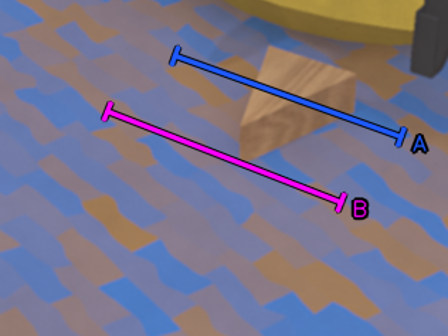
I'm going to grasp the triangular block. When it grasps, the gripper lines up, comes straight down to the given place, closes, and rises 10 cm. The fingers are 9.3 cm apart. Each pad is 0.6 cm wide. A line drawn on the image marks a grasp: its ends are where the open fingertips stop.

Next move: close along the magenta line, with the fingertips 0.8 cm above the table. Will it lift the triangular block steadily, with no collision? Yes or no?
No
